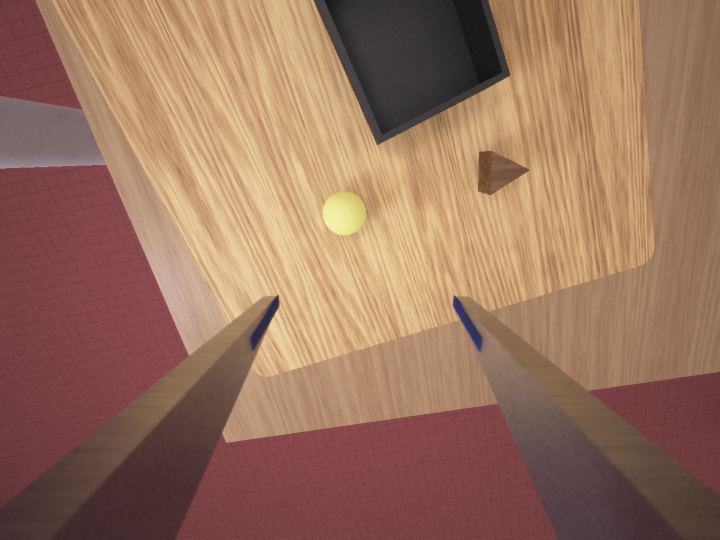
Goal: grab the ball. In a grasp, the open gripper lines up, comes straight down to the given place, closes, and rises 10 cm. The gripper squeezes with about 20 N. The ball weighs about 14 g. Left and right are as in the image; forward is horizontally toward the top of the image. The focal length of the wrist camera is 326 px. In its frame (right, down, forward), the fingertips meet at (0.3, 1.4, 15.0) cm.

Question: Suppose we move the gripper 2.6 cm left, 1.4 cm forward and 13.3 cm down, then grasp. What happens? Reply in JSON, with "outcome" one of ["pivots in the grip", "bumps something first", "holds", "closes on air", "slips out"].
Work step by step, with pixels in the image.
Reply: Open fingertips: (286, 218) and (382, 217)
Their height above the table: 1.5 cm
Way in: clear.
The fingers overlap it by 2.1 cm from their tips.
Width at the pads: 3.4 cm
Once gripped, the pads press on it head-on.
Weight: about 14 g
Center of mass: (344, 213), 0.4 cm horizontally from the middle of where it's gripped
The pads can hold that.
Answer: {"outcome": "holds"}

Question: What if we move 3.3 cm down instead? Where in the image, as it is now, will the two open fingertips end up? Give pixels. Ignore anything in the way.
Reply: (293, 275) and (438, 275)

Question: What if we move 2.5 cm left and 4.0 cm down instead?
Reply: (253, 271) and (391, 271)
